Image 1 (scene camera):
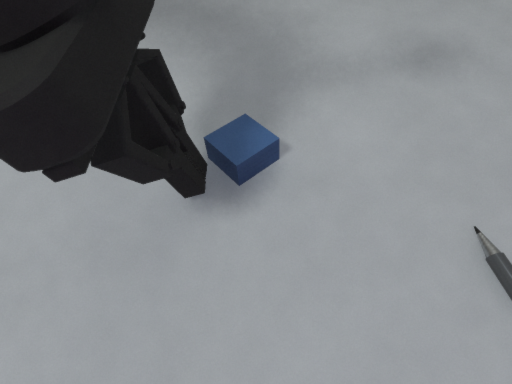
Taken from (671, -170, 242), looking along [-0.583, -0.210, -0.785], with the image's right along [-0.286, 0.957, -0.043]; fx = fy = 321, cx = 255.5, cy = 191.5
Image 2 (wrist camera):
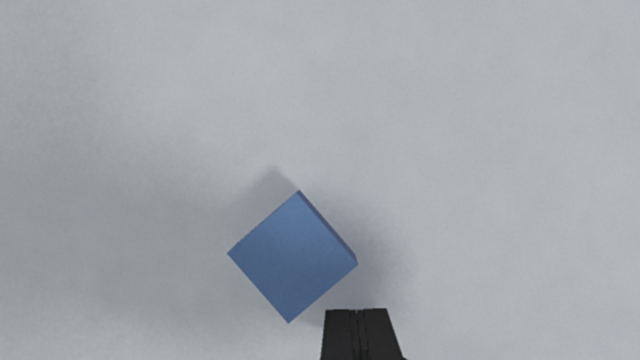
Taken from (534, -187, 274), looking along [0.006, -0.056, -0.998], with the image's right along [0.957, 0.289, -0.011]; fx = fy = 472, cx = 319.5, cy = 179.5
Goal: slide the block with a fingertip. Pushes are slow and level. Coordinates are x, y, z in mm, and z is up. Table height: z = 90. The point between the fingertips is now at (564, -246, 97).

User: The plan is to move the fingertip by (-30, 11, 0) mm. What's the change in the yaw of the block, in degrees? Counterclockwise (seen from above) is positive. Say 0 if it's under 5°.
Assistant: -39
